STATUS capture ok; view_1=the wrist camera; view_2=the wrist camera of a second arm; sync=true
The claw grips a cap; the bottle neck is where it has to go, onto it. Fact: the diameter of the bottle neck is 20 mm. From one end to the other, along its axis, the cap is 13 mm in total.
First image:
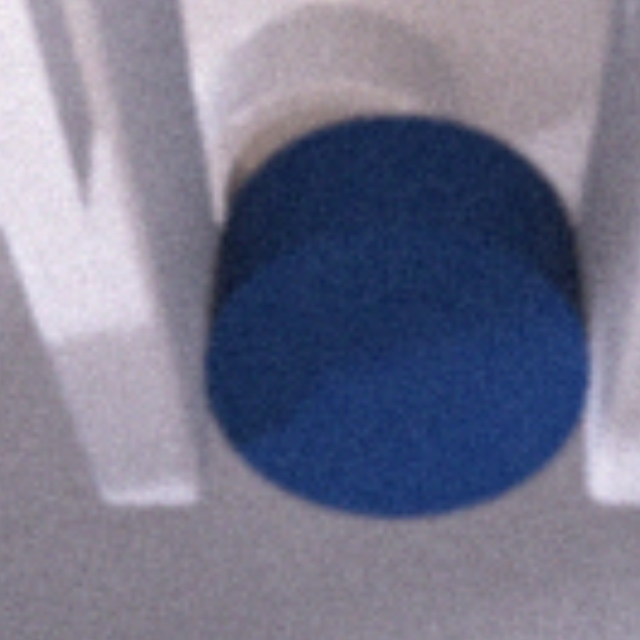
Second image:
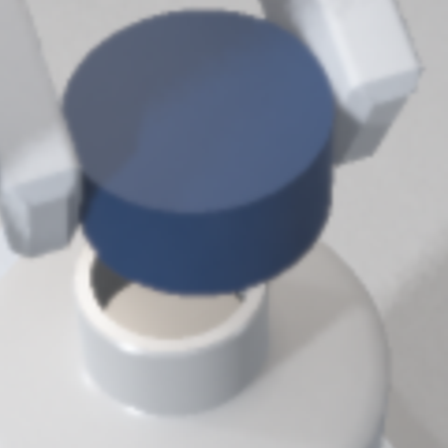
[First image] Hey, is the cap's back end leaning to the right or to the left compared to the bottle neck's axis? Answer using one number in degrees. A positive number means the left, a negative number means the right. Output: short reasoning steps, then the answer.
Leading end at [397, 261]
10 mm back along its center line: [397, 353]
If it were straight, that would be at [402, 352]
The difference has a component of 5.4 px to the left
At about 15.26 px/mm, that's 5.4 / 15.26 = 0.4 mm
Its back end leans asin(0.4 / 10) = 2° that way, so its leading end points to the right
Answer: 2
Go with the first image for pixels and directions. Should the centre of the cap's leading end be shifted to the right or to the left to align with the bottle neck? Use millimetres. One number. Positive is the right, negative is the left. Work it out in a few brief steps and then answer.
Leading end at [397, 261], bottle neck at [335, 201]
Gap along the axis ≈ 9.3 mm
Pushed straight on, it lands at [393, 186]
Its miss has a component of 57.6 px to the right
Scale that way ≈ 13.71 px/mm
Offset = 57.6 / 13.71 = 4.2 mm
Answer: -4.2
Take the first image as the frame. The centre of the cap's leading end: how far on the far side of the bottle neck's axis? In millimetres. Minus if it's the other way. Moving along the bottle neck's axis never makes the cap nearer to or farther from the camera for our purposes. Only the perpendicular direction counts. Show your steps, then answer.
The first image: leading end at [397, 261], bottle neck at [335, 201]
The second image: leading end at [204, 194], bottle neck at [170, 273]
Let g be the gap along the axis, d the offset away from the first image's camera, and s the offset to the right in the first image
s ≈ 4.2 mm
In the first image it looks 4.3 mm out along the axis: 0.57 g + 0.82 d - 0.02 s = 4.3
In the second image it looks 7.5 mm out along the axis: 0.61 g - 0.76 d + 0.23 s = 7.5
Solving: g = 9.3 mm, d = -1.1 mm
Answer: -1.1
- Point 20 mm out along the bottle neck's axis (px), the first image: [339, 374]
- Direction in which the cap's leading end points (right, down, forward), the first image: [0.00, -0.65, 0.76]
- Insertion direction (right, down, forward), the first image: [-0.03, -0.64, 0.76]
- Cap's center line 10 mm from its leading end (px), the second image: [198, 125]
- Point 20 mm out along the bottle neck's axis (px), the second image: [162, 138]
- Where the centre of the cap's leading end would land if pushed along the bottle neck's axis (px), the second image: [206, 253]
